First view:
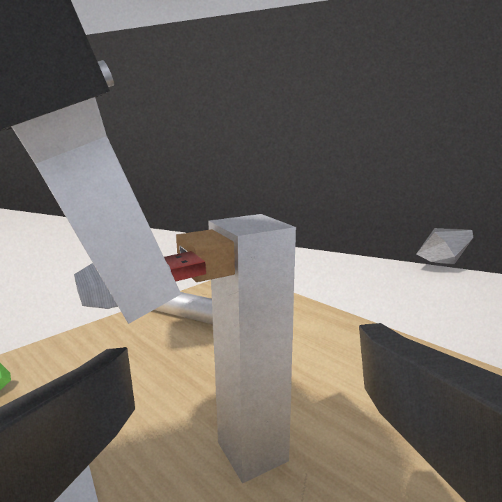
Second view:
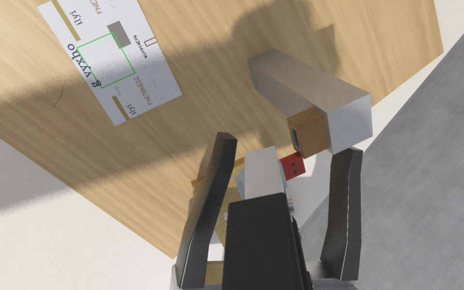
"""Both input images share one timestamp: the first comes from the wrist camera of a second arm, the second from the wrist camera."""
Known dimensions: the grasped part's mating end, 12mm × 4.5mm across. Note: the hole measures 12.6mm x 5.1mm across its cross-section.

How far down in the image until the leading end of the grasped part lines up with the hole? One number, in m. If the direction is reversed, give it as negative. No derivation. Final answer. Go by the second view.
-0.0122

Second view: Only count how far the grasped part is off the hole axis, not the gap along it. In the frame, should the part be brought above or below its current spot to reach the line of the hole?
Above

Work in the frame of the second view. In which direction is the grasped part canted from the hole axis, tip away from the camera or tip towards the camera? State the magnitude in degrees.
Towards, 2°

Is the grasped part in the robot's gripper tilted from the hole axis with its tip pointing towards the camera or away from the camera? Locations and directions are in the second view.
Towards

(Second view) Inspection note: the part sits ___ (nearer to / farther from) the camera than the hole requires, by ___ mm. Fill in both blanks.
Farther from, 6.5 mm

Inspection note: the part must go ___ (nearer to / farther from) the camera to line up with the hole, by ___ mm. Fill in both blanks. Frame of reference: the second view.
Nearer to, 6.5 mm
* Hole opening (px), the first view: [186, 257]
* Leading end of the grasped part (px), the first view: [198, 262]
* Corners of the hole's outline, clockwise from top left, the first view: [179, 246], [191, 255], [192, 269], [180, 259]
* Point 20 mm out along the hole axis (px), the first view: [128, 267]
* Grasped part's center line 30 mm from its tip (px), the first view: [102, 284]
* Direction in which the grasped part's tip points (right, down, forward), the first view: [0.87, -0.20, 0.45]
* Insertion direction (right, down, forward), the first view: [0.88, -0.16, 0.45]
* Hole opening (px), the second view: [295, 138]
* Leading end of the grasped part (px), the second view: [302, 161]
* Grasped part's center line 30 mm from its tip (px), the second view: [250, 184]
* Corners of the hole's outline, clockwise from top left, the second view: [291, 126], [296, 130], [300, 150], [295, 146]
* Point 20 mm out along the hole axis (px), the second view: [260, 154]
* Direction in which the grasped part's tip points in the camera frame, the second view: [0.92, -0.39, 0.08]
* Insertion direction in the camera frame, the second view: [0.91, -0.41, 0.12]
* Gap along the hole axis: 0.0003 m
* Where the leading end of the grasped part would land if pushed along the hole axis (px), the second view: [302, 161]
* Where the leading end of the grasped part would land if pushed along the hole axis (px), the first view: [199, 261]
